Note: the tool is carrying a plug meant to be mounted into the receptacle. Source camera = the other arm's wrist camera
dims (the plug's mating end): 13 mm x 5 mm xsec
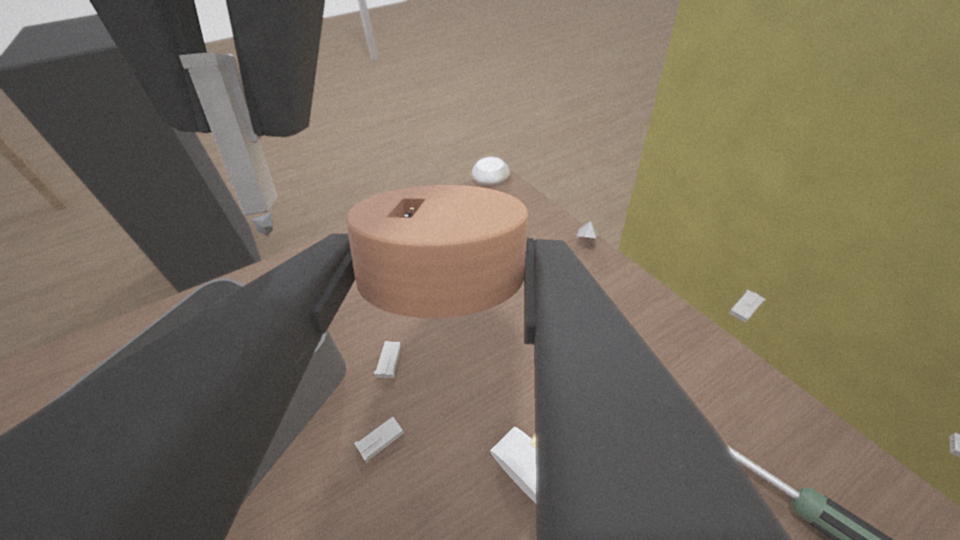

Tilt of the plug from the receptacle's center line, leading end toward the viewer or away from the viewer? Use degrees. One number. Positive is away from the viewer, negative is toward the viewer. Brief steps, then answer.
Leading end at (262, 205)
20 mm back along its center line: (228, 109)
If it were straight, that would be at (237, 109)
The difference has a component of 0.7 px away from the viewer
At about 0.92 px/mm, that's 0.7 / 0.92 = 0.8 mm
Its back end leans asin(0.8 / 20) = 2° that way, so its leading end points toward the viewer
Answer: -2
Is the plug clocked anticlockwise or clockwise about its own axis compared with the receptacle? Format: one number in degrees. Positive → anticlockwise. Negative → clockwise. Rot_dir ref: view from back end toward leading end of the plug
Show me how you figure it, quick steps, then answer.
Across its leading end, its midline runs from (250, 207) to (274, 203)
Matched to the receptacle, that would run from (251, 206) to (272, 205)
So it's rolled about 22° anticlockwise
Answer: 22
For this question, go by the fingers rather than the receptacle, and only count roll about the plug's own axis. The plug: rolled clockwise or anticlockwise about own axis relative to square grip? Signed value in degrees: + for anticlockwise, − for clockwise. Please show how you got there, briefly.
Across its leading end, its midline runs from (250, 207) to (274, 203)
Square in the fingers, that would run from (251, 206) to (272, 205)
So it's rolled about 22° anticlockwise
Answer: 22
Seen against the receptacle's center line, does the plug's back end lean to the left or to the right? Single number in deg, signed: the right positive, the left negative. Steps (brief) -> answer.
Leading end at (262, 205)
20 mm back along its center line: (228, 109)
If it were straight, that would be at (237, 109)
The difference has a component of 10.1 px to the left
At about 5.61 px/mm, that's 10.1 / 5.61 = 1.8 mm
Its back end leans asin(1.8 / 20) = 5° that way, so its leading end points to the right
Answer: -5
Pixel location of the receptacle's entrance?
(407, 207)
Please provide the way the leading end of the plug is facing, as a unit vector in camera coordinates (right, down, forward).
[0.10, 0.89, 0.45]
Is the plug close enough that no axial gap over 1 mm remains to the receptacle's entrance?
yes
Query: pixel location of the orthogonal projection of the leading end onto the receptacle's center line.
(406, 204)
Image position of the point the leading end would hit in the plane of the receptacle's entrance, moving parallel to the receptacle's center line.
(262, 208)
